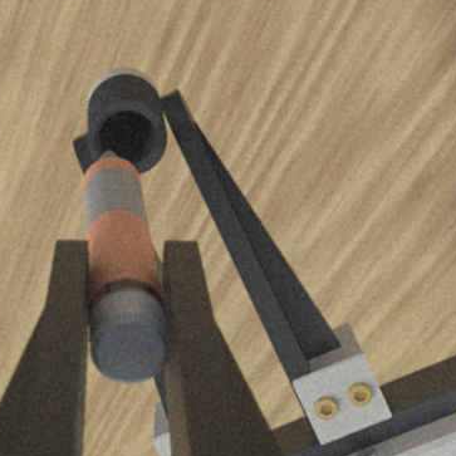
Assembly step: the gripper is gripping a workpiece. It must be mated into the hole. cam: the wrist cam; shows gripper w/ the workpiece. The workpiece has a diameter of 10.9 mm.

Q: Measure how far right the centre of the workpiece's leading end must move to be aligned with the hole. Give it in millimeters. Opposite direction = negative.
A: +4.1

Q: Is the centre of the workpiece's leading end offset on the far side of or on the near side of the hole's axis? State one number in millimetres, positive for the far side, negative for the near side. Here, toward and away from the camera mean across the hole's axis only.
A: +1.8

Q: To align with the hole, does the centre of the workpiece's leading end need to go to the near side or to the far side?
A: Near side

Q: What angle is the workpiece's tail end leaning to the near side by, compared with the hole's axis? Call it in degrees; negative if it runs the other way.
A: 0

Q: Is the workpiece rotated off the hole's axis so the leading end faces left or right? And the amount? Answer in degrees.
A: 1 degree left

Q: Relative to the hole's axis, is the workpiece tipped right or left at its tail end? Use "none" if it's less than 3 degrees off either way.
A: none

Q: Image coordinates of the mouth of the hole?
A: (127, 139)

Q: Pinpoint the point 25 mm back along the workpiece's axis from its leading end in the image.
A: (112, 193)

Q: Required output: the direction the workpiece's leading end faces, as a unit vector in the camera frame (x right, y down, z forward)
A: [-0.01, -0.40, 0.92]

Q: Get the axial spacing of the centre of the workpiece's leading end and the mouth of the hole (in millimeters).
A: 1.4

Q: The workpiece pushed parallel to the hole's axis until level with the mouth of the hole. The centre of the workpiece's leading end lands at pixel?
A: (108, 149)
